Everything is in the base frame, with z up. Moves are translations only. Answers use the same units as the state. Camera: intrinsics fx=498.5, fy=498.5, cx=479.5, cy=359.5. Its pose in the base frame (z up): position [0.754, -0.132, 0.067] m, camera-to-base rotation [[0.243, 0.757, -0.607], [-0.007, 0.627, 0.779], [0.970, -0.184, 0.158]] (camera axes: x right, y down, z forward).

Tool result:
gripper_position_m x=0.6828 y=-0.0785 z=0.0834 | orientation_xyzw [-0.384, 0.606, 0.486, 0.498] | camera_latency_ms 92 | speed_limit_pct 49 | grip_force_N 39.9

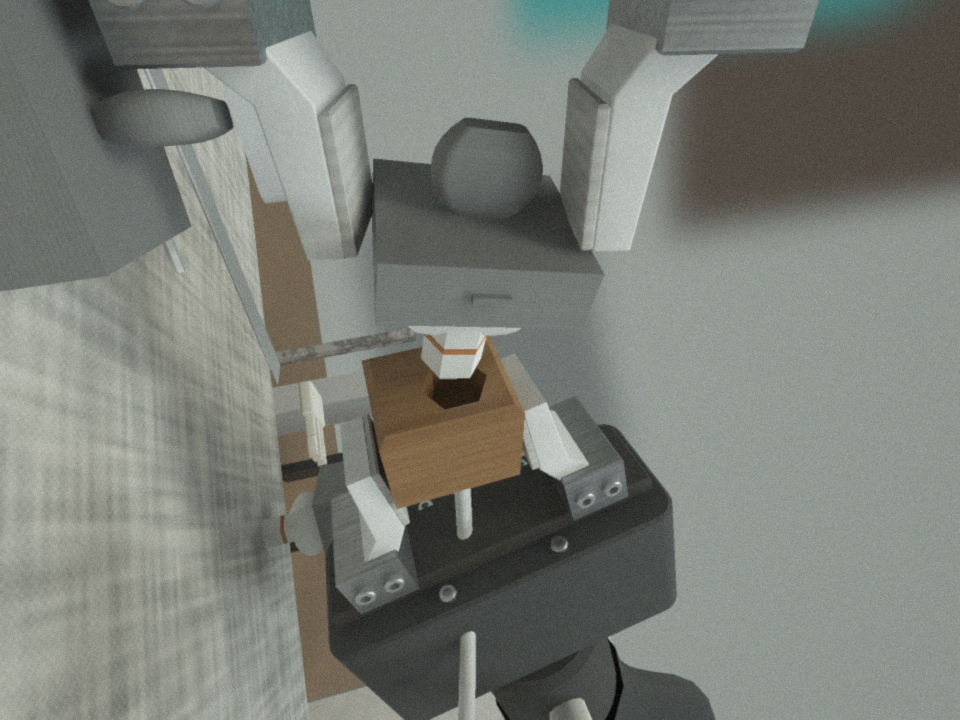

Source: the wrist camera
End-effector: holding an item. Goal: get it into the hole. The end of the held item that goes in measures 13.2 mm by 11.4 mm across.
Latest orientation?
[-0.384, 0.606, 0.486, 0.498]

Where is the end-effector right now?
x=0.6828 y=-0.0785 z=0.0834

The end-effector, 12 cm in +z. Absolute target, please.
x=0.6828 y=-0.0785 z=0.2034

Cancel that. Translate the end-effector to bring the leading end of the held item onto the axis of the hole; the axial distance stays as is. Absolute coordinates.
x=0.6853 y=-0.0787 z=0.0833
